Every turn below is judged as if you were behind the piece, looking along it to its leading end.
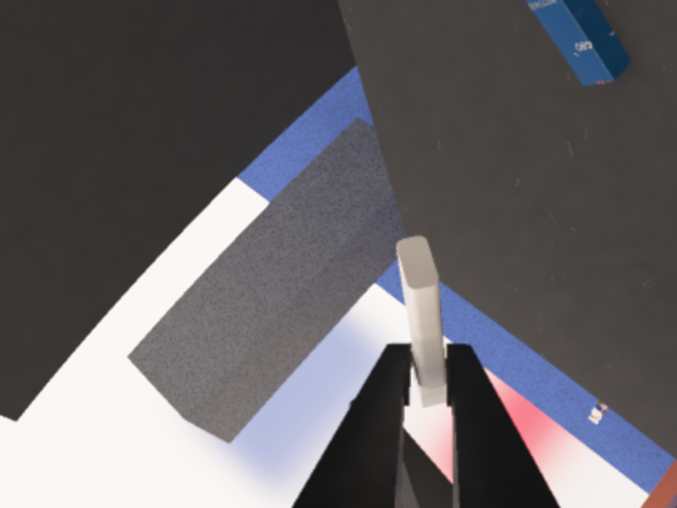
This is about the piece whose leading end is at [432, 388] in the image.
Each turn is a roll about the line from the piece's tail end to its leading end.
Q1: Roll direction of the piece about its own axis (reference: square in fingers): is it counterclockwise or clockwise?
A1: counterclockwise
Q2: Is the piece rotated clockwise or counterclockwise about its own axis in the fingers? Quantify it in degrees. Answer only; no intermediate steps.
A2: counterclockwise, 14 degrees
